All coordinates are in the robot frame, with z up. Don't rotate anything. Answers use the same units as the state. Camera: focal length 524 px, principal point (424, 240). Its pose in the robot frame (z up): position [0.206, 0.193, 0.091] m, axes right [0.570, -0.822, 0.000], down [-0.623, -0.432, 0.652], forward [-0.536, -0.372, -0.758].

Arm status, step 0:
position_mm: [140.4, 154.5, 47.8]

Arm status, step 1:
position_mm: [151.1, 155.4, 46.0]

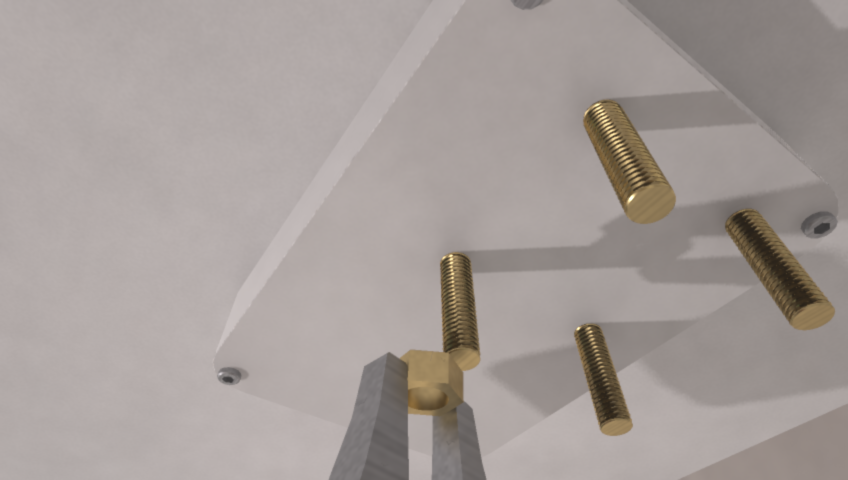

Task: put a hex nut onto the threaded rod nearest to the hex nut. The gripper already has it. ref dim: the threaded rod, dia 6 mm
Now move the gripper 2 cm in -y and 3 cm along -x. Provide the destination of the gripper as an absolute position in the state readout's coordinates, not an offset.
[121.1, 135.4, 46.0]
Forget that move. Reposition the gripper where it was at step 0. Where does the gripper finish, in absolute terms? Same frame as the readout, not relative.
[140.4, 154.5, 47.8]
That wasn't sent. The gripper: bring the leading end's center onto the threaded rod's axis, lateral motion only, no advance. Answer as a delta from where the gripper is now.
[1.6, -5.6, 0.0]
